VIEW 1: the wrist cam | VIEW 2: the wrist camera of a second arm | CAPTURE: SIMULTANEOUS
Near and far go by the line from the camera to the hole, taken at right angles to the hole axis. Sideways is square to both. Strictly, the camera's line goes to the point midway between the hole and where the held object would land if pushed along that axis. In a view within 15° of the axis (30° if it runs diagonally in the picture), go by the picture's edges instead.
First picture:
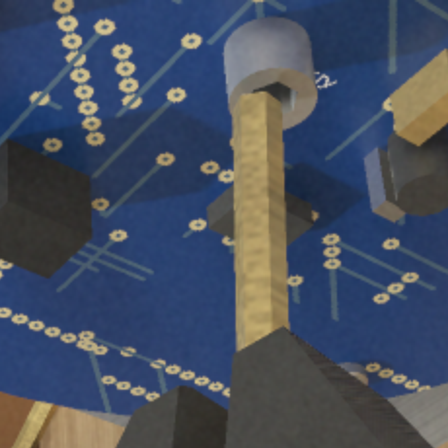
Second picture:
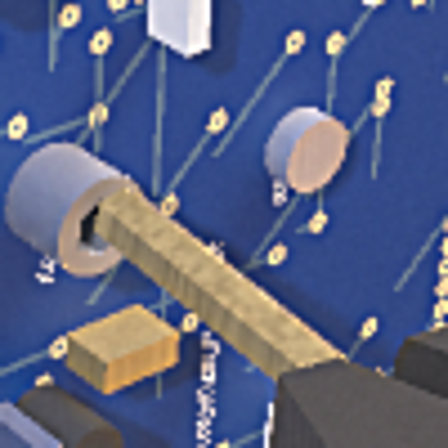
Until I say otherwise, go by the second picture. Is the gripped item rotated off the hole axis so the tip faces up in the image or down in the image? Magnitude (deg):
up, 4°
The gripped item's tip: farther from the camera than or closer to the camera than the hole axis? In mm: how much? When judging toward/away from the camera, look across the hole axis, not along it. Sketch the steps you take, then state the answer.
The second picture: tip at (116, 212), hole at (101, 227)
The first picture: tip at (256, 105), hole at (272, 100)
Let g be the gap along the axis, d the offset away from the second picture's camera, and s the offset downward in the second picture
s ≈ -1.6 mm
In the second picture it looks 0.3 mm out along the axis: 0.76 g + 0.65 d = 0.3
In the first picture it looks -1.5 mm across the axis (right is positive): 1.0 d + 0.01 s = -1.5
Solving: g = 1.7 mm, d = -1.5 mm
So: closer, 1.5 mm
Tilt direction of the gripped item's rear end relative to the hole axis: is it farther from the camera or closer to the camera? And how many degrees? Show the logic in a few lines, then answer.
Tip at (116, 212)
20 mm back along its center line: (277, 343)
If it were straight, that would be at (301, 333)
The difference has a component of 12.4 px closer to the camera
At about 8.47 px/mm, that's 12.4 / 8.47 = 1.5 mm
Its rear end leans asin(1.5 / 20) = 4° that way, so its tip points farther from the camera
So: closer, 4°
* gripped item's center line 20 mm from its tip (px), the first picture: (261, 287)
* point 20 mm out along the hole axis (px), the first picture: (293, 268)
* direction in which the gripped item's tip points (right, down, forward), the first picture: [0.02, -0.91, 0.40]
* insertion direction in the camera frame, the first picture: [-0.03, -0.88, 0.48]
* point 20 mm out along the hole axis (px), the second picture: (282, 347)
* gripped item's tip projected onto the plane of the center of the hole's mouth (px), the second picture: (102, 202)
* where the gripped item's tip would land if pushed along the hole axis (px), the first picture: (255, 91)
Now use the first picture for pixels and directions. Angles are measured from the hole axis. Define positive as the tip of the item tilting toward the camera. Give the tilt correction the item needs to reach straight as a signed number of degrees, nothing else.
-4
